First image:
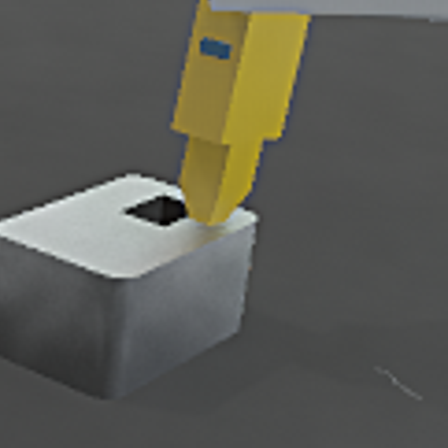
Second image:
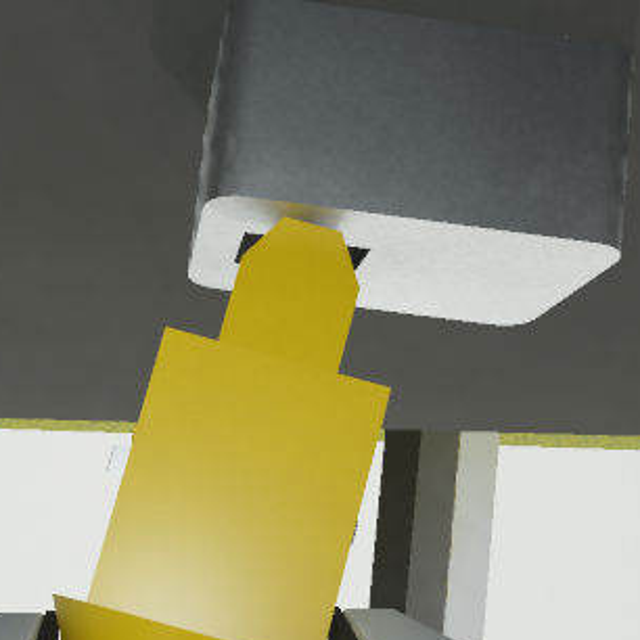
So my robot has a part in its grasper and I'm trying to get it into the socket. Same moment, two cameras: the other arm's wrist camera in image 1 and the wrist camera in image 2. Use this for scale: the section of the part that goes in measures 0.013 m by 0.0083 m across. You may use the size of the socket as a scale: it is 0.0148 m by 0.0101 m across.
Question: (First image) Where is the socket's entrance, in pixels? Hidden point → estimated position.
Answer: [163, 210]
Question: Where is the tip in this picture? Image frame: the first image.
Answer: [207, 220]
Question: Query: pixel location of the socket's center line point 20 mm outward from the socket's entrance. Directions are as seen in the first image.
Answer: [177, 106]
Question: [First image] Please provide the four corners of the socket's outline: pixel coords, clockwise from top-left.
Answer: [119, 211], [163, 194], [207, 208], [164, 227]
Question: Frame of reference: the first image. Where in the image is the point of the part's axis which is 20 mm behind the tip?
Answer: [232, 113]
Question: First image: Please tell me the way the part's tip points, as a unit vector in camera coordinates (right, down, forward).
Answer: [-0.20, 0.93, 0.32]
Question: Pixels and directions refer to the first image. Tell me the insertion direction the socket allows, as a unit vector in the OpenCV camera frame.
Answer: [-0.10, 0.89, 0.44]
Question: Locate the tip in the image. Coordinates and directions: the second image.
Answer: [310, 231]
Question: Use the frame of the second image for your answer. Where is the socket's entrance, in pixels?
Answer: [299, 256]
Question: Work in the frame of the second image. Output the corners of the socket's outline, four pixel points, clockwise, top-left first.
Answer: [244, 232], [371, 248], [350, 277], [233, 262]
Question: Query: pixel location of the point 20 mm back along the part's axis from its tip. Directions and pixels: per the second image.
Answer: [263, 400]
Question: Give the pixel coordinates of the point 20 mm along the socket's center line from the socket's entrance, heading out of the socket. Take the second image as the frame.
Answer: [282, 417]
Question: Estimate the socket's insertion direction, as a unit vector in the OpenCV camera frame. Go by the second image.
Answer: [0.12, -0.99, 0.11]
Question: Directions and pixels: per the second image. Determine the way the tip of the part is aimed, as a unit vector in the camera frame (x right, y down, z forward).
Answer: [0.27, -0.95, 0.12]
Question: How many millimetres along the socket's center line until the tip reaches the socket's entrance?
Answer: 1 mm
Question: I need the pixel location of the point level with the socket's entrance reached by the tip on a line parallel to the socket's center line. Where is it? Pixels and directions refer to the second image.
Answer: [310, 225]
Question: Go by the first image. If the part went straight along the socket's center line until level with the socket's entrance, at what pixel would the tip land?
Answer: [207, 223]
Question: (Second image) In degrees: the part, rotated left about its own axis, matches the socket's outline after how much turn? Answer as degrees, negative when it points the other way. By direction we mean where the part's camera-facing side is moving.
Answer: -2.8
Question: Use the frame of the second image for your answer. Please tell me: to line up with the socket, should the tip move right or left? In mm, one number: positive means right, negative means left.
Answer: -1
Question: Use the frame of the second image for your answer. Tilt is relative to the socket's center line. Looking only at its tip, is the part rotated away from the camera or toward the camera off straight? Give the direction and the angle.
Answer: Away from the camera, 1.7°
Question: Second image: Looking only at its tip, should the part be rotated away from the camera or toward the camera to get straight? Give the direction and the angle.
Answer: Toward the camera, 1.7°
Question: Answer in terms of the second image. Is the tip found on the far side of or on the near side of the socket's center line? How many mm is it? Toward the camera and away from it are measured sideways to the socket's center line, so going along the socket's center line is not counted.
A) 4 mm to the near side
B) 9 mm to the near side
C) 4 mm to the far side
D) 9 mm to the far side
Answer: B
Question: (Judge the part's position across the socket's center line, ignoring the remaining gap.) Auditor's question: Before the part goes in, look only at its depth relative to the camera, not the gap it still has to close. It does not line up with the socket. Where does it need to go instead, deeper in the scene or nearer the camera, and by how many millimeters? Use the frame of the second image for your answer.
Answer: Deeper in the scene, 9 mm
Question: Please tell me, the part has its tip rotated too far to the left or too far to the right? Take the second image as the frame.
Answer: Too far to the right.
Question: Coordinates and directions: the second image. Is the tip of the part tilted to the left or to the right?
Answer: The tip is tilted to the right.
